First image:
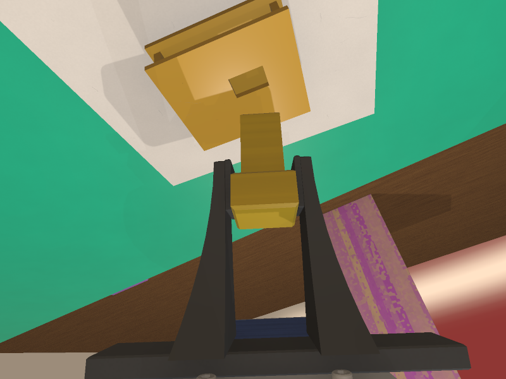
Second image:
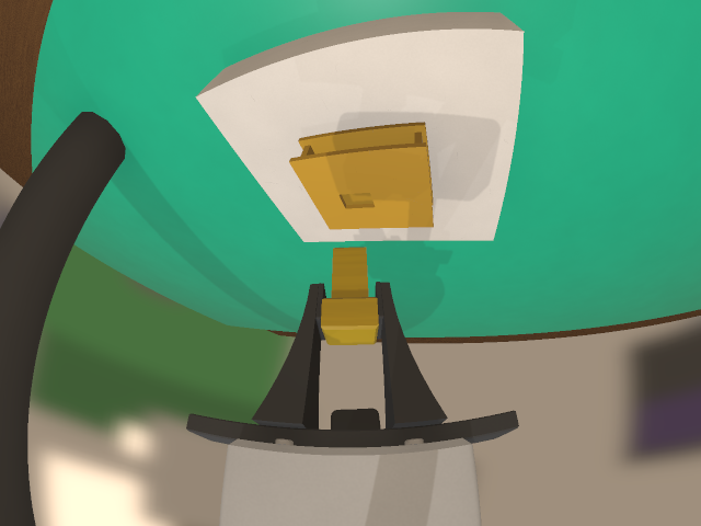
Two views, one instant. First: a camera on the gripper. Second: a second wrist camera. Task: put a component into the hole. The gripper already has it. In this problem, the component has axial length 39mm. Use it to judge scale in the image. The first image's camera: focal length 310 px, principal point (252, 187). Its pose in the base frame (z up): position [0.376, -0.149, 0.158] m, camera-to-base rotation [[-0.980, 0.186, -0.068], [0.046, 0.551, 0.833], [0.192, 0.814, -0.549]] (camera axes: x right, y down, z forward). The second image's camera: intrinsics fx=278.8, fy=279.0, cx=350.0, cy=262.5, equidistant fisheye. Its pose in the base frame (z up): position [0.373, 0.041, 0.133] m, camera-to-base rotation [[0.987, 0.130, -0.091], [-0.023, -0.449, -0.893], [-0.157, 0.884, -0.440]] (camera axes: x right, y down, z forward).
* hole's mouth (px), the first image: (249, 82)
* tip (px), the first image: (260, 120)
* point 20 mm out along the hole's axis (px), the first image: (258, 114)
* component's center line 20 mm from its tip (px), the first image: (262, 166)
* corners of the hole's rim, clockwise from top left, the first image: (228, 79), (262, 65), (269, 85), (236, 98)
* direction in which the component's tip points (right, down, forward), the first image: [-0.03, -0.90, 0.44]
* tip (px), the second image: (350, 252)
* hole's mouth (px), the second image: (357, 201)
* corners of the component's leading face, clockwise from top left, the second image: (335, 247), (363, 246), (363, 257), (336, 258)
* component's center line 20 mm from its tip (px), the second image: (350, 292)
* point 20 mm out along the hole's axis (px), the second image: (350, 235)
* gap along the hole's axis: 26.7 mm
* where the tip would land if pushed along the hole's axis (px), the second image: (358, 205)
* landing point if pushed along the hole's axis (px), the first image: (247, 76)

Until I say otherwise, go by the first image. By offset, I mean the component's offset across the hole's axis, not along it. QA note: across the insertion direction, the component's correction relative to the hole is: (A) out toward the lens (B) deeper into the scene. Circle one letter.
B

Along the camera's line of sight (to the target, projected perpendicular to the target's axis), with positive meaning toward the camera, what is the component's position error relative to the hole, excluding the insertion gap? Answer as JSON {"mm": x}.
{"mm": 3.5}

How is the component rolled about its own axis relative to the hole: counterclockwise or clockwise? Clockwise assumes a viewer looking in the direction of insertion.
clockwise

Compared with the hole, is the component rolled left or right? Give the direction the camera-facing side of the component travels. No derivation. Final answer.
right

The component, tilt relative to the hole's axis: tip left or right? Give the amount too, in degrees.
11 deg right

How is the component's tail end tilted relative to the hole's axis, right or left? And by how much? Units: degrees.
11 deg left

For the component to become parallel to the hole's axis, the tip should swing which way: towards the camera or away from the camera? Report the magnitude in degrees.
6 deg away
